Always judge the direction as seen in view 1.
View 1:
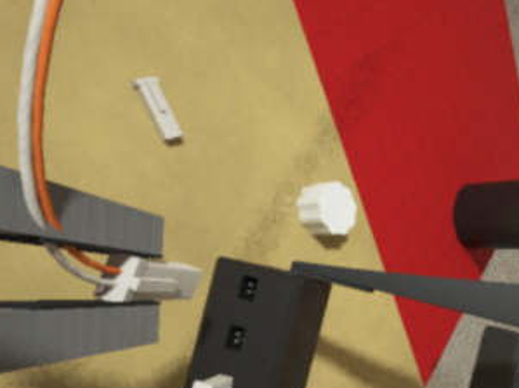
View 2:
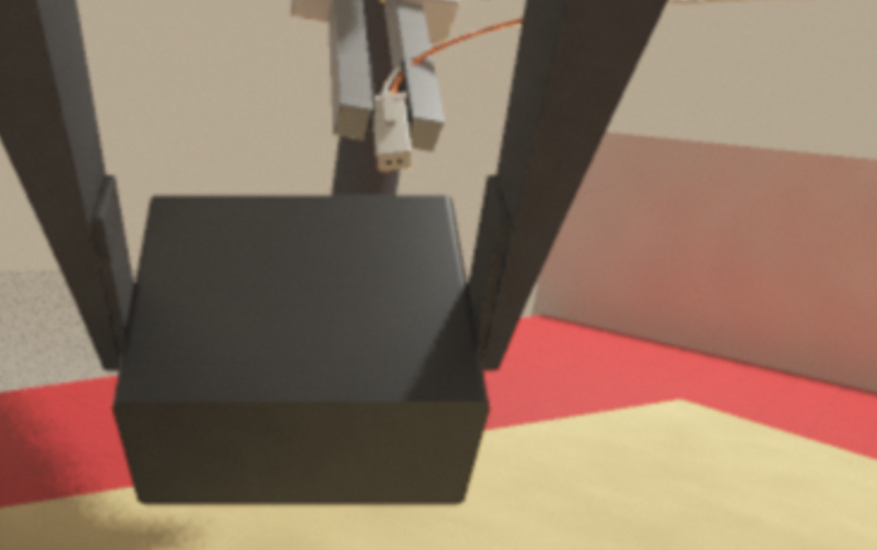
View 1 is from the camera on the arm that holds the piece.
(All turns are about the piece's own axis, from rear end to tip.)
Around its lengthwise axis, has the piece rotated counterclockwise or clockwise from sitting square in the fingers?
Clockwise

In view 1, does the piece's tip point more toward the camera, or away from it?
Away
